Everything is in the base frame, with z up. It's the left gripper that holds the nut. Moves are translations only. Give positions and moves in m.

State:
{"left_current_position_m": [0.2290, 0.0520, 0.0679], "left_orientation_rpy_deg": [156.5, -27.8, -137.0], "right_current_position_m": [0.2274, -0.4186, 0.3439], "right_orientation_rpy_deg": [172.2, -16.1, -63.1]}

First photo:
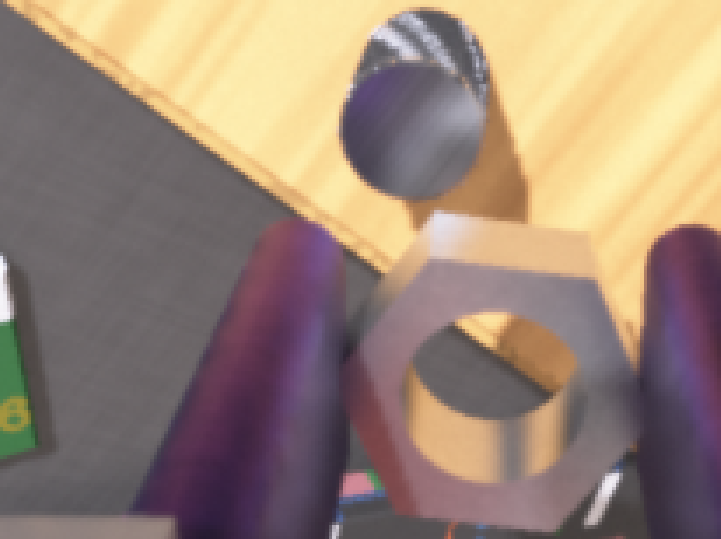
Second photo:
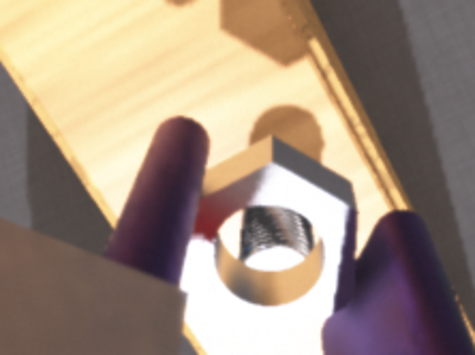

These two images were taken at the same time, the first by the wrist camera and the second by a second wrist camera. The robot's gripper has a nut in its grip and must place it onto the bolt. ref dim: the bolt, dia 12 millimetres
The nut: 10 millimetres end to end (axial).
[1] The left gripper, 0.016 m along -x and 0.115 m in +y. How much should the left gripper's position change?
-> [-0.0160, 0.1150, 0.0000]
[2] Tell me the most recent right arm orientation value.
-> [172.2, -16.1, -63.1]
